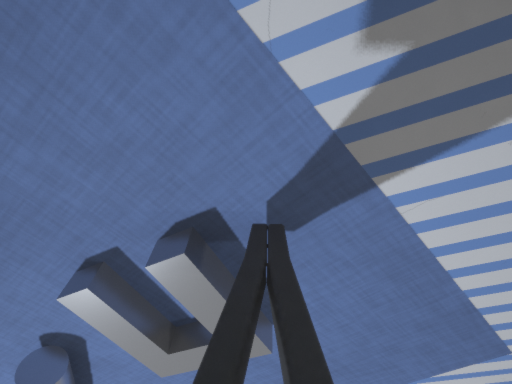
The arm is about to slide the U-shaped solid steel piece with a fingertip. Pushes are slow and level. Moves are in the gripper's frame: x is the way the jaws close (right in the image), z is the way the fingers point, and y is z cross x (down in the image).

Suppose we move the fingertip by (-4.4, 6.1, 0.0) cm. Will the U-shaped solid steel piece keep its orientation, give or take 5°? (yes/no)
yes

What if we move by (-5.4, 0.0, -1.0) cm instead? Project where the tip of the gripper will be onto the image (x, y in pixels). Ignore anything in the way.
(155, 249)
